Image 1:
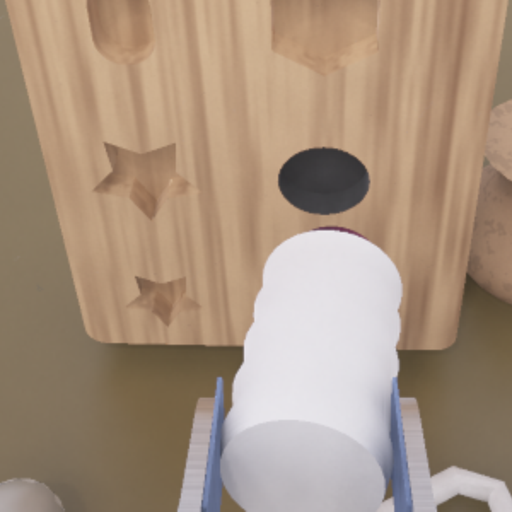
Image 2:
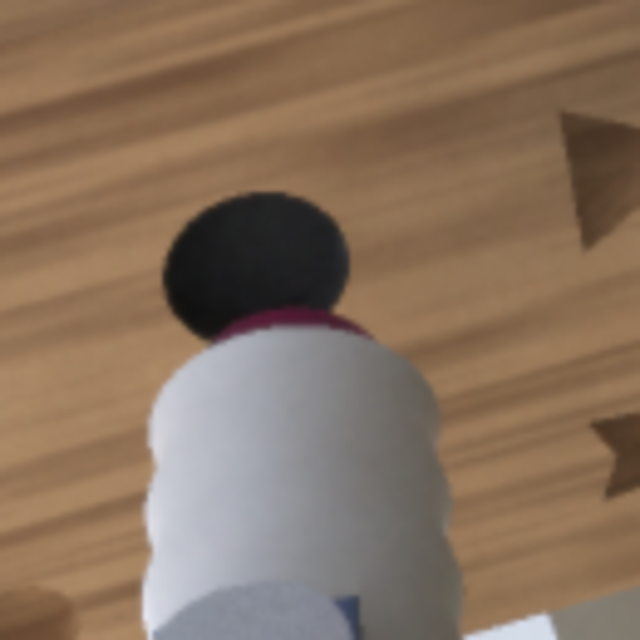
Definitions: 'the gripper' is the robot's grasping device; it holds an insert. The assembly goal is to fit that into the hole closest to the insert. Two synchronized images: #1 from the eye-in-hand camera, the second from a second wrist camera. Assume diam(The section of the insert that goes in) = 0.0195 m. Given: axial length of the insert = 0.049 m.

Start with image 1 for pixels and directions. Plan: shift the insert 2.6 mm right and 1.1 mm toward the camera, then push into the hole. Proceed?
No. That move goes the wrong way. Swing the insert's rear end 6 degrees right and 9 degrees away from the camera, pivoting on its tip. Move the insert 2.6 mm left and 1.1 mm toward the camera. Then push it straight in.
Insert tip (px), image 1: [335, 263]
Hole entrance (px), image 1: [323, 182]
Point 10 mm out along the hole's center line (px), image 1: [323, 214]
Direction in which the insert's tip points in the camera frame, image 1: [0.13, -0.44, 0.89]
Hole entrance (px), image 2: [257, 272]
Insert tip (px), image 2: [293, 378]
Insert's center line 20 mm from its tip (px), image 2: [300, 547]
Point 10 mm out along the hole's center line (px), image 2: [270, 327]
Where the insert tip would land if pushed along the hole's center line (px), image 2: [261, 250]
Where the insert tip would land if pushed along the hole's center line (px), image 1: [335, 185]

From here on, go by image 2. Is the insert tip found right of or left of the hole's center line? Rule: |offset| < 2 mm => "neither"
neither

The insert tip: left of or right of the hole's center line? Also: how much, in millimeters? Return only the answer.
Right, 1.0 mm
